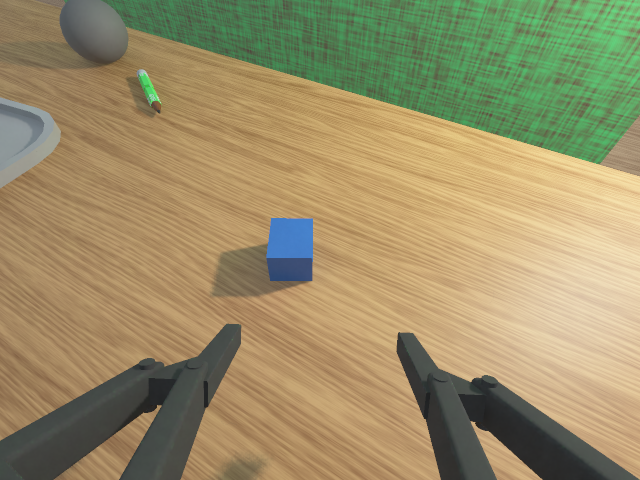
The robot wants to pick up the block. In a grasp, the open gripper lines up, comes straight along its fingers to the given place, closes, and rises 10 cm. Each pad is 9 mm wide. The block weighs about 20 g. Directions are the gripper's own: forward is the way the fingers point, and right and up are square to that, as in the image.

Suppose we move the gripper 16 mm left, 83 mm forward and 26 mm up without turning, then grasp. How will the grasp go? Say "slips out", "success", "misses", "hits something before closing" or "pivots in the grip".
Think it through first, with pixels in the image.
Open fingertips: [248, 238] and [349, 243]
Their height above the table: 16 mm
Way in: clear.
The fingers overlap it by 19 mm from their tips.
Width at the pads: 27 mm
Once gripped, the pads press on it head-on.
Weight: about 20 g
Center of mass: [291, 249]
The pads can hold that.
Answer: success

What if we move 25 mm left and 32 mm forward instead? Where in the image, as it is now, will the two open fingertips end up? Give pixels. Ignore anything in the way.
[208, 304] and [336, 310]
